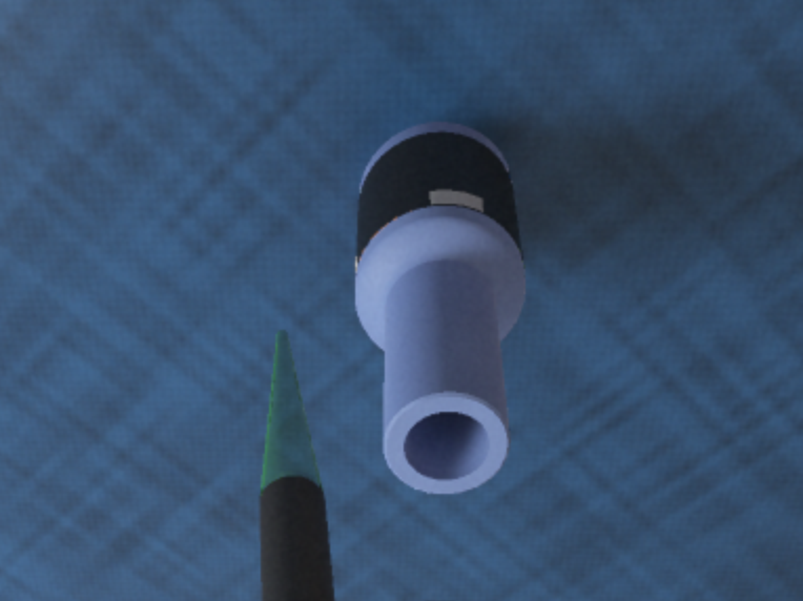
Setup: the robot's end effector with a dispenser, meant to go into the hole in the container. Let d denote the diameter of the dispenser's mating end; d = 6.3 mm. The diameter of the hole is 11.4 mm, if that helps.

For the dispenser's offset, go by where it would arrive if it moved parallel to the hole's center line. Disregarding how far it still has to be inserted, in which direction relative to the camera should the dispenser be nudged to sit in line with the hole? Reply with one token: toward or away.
away
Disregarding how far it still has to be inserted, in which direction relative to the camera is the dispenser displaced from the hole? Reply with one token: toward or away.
toward
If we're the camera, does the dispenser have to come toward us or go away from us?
away from us
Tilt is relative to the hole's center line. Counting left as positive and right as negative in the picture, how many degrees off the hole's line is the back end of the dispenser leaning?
-5.4°
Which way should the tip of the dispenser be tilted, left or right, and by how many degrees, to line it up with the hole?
Right, 5.4 degrees
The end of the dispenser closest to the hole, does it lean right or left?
It leans left.
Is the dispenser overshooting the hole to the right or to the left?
left
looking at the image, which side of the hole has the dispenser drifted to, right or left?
left
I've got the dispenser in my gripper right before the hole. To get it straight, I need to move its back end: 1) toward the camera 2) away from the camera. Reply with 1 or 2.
2
